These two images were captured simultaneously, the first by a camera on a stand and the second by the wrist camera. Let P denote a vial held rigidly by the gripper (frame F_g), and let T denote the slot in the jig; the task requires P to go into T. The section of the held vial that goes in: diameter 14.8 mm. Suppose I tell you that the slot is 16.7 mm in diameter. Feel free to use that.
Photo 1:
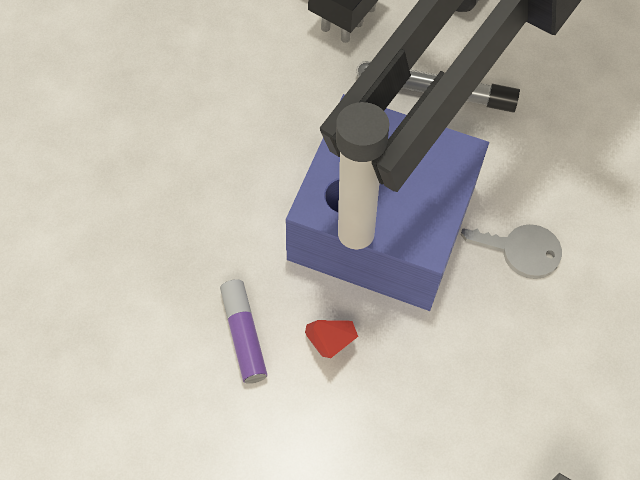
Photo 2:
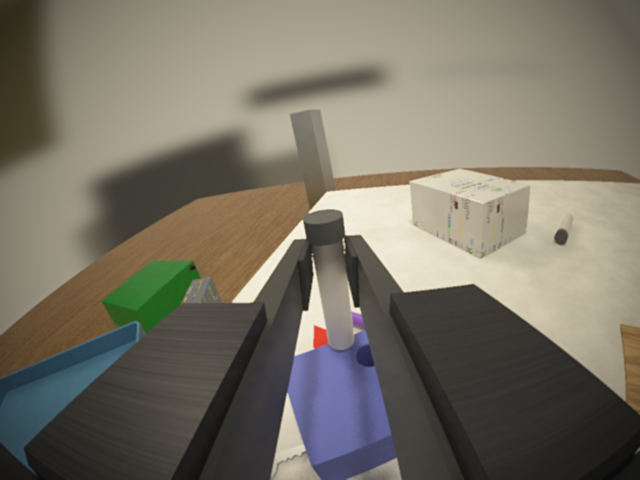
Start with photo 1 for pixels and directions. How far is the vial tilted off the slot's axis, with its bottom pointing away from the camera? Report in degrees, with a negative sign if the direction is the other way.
-1
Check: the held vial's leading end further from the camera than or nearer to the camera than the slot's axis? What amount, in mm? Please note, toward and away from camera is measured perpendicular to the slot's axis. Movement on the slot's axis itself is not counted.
Nearer, 18 mm
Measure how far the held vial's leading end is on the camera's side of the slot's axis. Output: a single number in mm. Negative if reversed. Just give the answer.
18
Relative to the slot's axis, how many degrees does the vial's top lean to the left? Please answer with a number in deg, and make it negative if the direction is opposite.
2
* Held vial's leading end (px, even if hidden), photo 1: [356, 234]
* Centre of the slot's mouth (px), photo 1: [345, 195]
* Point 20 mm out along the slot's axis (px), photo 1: [347, 170]
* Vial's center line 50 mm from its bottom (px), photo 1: [360, 166]
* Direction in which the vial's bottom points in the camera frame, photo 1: [0.00, 0.48, 0.88]
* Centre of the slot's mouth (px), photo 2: [370, 354]
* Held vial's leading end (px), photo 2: [341, 341]
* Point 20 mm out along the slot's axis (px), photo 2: [367, 328]
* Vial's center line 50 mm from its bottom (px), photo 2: [330, 267]
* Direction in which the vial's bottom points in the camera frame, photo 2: [0.16, 0.89, 0.42]
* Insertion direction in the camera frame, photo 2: [0.19, 0.89, 0.41]
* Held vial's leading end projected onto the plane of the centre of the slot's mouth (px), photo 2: [341, 343]
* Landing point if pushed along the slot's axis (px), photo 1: [356, 235]
